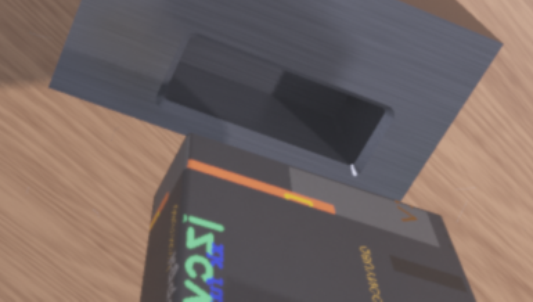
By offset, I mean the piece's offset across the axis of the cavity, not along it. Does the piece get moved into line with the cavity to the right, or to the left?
left

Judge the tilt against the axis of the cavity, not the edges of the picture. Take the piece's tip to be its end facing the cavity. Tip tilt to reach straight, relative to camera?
7° away from the camera.

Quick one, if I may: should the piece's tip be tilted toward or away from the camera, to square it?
Away

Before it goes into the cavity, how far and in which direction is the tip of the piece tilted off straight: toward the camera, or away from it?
7° toward the camera

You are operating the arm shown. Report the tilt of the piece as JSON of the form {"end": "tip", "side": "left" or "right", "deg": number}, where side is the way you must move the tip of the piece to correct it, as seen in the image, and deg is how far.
{"end": "tip", "side": "left", "deg": 3}
